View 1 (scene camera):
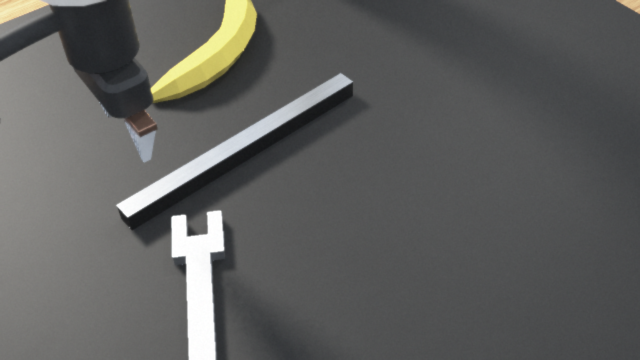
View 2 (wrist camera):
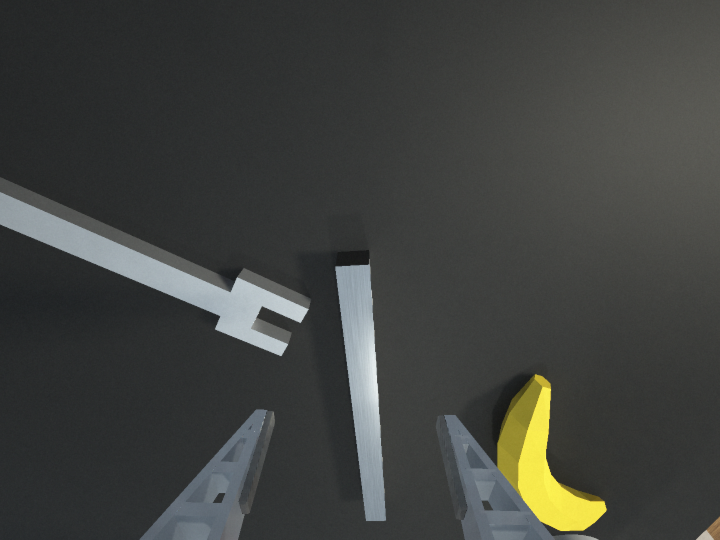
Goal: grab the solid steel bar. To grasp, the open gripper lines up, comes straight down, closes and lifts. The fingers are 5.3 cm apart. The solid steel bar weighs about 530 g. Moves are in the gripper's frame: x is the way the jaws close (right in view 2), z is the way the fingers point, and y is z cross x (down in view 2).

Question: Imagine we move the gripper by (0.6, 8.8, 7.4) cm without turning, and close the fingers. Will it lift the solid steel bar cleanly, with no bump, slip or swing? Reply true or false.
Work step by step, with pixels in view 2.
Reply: Open fingertips: (325, 407) and (404, 409)
Their height above the table: 0.9 cm
Way in: clear.
The fingers overlap it by 0.8 cm from their tips.
Width at the pads: 1.6 cm
Once gripped, the pads press on it about 5° from head-on.
Weight: about 530 g
Center of mass: (367, 416), 0.8 cm horizontally from the middle of where it's gripped
The pads can hold that.
Answer: true

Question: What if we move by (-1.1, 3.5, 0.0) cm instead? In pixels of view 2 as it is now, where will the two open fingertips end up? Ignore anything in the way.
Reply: (253, 476) and (393, 480)
